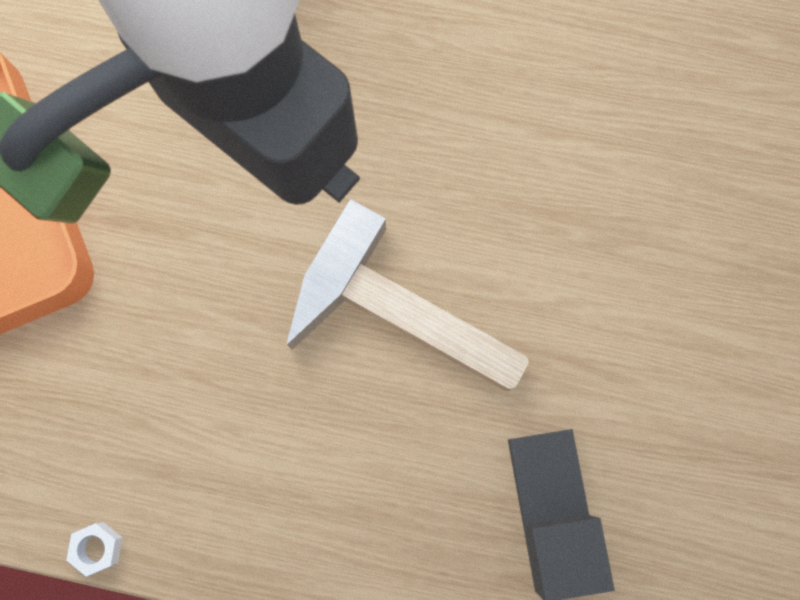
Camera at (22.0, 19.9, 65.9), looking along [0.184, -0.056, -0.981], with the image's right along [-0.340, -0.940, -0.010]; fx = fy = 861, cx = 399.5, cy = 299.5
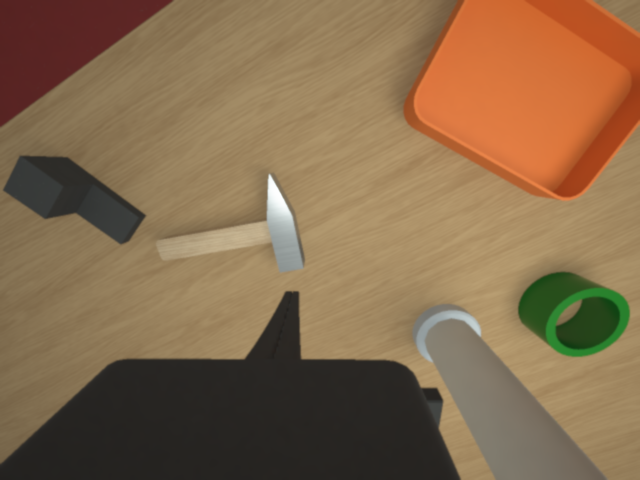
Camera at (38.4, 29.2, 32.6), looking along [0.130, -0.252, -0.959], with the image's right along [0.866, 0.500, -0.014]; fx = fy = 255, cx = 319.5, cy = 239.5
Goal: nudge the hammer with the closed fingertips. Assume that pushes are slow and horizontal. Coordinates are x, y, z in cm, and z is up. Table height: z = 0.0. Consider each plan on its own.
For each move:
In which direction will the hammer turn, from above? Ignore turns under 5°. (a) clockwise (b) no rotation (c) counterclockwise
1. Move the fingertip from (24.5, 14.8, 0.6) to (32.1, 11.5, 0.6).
c
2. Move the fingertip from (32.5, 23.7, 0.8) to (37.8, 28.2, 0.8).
a
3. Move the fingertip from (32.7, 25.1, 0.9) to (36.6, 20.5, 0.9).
a
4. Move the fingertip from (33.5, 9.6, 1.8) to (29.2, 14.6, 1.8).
a
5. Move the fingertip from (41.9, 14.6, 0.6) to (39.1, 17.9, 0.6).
b
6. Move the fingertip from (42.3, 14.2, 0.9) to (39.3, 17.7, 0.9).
b
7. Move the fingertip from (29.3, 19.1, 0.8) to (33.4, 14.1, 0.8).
c
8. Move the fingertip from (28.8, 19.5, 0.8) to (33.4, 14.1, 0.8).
c
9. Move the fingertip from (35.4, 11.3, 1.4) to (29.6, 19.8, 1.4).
a
